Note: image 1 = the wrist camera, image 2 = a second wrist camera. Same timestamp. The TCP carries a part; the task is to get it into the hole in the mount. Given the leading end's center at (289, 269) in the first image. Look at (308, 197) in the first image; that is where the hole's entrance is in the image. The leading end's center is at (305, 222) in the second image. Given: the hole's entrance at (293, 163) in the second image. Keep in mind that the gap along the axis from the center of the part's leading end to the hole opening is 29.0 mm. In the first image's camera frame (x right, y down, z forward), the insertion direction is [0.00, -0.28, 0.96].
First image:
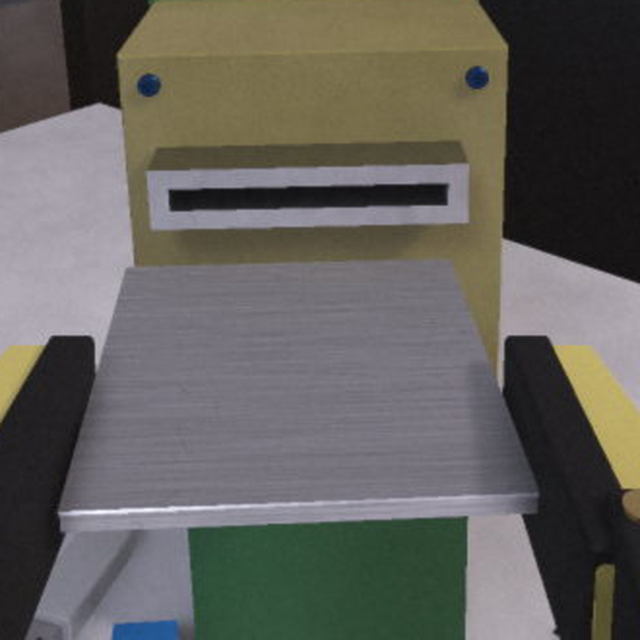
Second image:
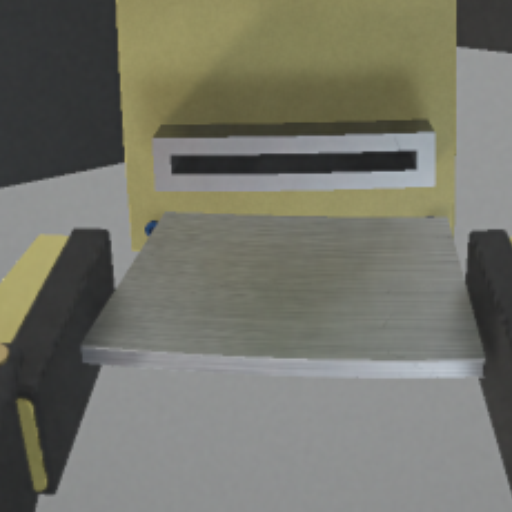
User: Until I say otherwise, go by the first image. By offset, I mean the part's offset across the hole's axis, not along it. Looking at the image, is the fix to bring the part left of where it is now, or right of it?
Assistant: The fix is to bring it right.
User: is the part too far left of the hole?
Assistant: yes
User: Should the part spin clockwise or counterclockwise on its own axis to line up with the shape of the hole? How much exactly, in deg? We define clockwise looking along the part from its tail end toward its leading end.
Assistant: 1 deg counterclockwise
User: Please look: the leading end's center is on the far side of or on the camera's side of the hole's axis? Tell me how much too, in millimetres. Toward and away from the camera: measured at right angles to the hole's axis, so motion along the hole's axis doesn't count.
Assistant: 2 mm to the camera's side
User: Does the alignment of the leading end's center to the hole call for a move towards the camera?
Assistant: no
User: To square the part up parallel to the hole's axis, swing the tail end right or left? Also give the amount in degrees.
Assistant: 3 deg left
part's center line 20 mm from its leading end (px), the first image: (293, 346)
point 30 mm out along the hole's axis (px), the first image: (306, 283)
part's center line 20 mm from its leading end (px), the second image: (296, 269)
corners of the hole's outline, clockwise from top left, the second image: (170, 154), (417, 150), (417, 170), (171, 175)
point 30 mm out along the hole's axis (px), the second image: (290, 214)
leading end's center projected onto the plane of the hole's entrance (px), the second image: (306, 171)
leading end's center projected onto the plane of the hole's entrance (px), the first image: (294, 188)
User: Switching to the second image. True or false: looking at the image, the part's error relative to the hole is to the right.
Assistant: True
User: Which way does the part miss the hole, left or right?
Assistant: right
